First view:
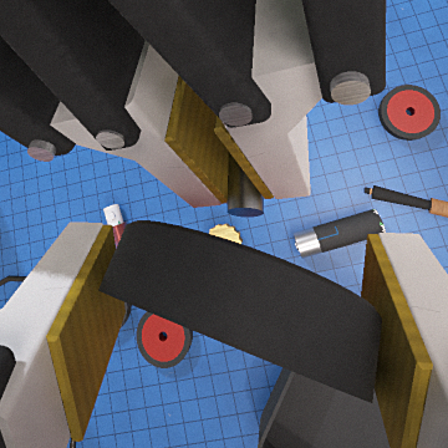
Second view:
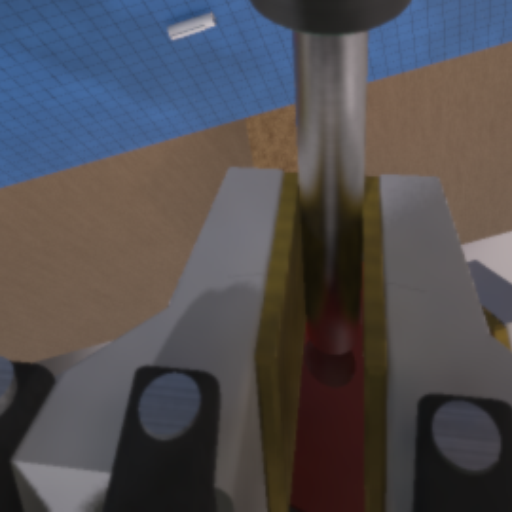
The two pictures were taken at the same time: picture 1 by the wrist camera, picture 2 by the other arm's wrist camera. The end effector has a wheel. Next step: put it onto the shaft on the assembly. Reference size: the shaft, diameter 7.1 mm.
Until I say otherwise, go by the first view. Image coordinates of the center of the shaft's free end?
[245, 212]

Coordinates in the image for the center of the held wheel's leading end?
[244, 270]

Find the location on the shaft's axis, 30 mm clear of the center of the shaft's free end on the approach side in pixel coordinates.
[245, 405]

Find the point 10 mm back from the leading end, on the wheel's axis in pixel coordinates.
[228, 329]

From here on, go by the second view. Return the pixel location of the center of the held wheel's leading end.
[329, 359]

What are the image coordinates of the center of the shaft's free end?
[333, 326]

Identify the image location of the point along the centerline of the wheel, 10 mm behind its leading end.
[312, 401]

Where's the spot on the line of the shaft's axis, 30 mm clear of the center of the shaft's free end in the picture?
[334, 436]

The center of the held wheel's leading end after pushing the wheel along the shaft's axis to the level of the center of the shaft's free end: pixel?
[329, 317]

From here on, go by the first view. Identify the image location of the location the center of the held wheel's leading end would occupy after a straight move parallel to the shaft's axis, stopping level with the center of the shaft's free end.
[244, 214]

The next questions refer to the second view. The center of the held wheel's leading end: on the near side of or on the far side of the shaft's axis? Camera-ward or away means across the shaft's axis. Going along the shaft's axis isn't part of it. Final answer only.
far side

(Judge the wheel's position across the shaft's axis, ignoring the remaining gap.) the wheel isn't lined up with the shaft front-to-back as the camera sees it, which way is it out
back, away from the camera

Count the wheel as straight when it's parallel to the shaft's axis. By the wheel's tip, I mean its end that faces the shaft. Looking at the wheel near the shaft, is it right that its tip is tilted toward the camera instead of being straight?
No

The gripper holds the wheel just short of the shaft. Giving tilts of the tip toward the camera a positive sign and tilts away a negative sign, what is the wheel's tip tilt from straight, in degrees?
-6.0°

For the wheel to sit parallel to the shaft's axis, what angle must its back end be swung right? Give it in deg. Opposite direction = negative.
+15.0

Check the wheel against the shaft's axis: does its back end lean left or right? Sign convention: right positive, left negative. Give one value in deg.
-15.0
